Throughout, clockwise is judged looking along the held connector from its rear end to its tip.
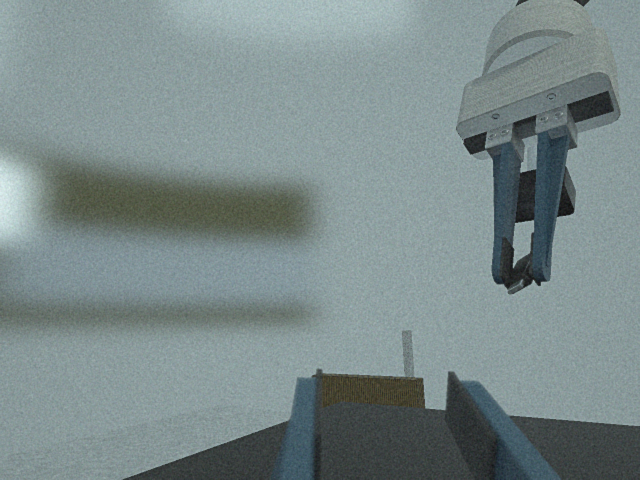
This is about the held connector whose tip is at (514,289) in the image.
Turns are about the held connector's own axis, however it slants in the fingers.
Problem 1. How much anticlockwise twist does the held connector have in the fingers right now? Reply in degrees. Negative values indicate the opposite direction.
-26
